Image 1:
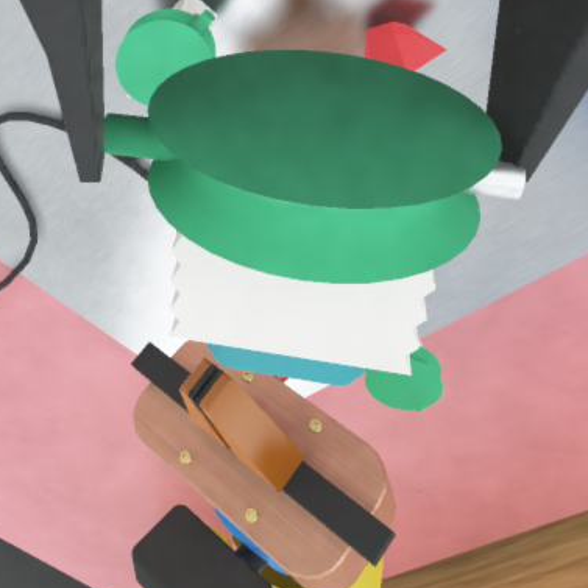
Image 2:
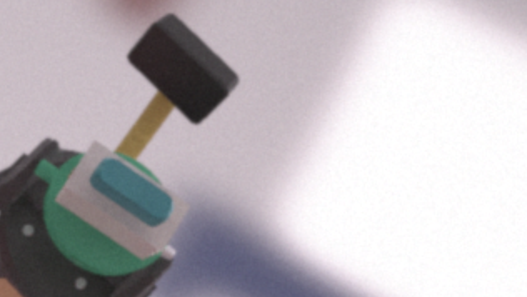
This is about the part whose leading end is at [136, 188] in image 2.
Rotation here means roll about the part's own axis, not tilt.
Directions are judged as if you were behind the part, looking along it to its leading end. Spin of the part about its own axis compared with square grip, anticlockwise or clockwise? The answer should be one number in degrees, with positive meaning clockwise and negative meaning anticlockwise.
12
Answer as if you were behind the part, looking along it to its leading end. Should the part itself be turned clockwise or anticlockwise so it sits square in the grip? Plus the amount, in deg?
anticlockwise, 12°
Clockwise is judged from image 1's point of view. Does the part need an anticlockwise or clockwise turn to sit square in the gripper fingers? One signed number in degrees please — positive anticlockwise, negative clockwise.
12
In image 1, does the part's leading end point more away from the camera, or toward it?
away
